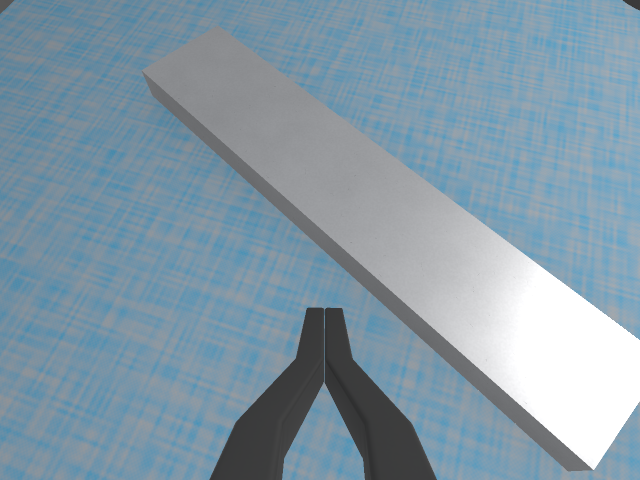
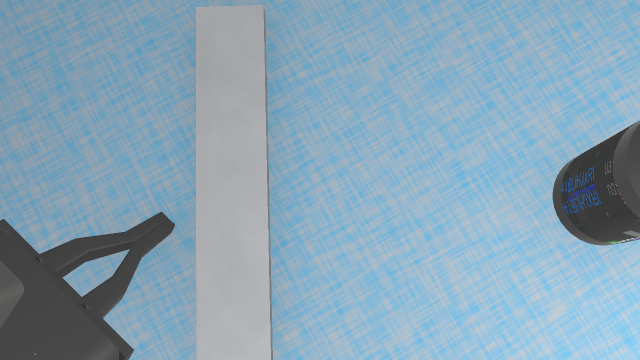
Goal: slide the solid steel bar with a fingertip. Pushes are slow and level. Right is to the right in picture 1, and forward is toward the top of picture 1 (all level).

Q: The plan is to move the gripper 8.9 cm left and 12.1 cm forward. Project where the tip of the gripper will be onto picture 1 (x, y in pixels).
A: (133, 71)

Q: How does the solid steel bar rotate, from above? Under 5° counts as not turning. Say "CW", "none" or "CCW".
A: none

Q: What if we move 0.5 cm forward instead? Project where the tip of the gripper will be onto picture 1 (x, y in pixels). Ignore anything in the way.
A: (324, 306)

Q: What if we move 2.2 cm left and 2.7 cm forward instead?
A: (263, 250)
